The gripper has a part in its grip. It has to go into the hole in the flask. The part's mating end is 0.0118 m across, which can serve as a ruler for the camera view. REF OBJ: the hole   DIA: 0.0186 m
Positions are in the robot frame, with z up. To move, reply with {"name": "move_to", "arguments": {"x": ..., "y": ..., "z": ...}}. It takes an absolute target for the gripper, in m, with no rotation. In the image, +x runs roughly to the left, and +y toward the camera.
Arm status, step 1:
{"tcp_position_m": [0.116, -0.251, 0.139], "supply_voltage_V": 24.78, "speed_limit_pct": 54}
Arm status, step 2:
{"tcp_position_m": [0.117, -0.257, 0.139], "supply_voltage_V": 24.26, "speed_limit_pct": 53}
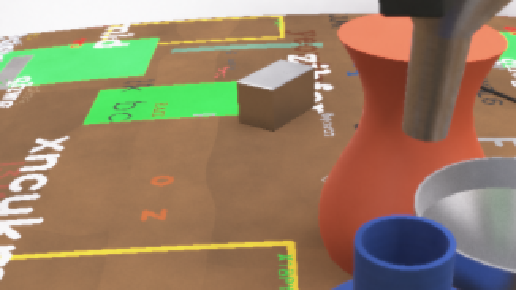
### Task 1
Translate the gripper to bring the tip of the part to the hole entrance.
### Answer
{"name": "move_to", "arguments": {"x": 0.119, "y": -0.248, "z": 0.117}}
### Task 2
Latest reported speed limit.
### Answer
53%
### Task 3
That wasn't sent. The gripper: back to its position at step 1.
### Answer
{"name": "move_to", "arguments": {"x": 0.116, "y": -0.251, "z": 0.139}}
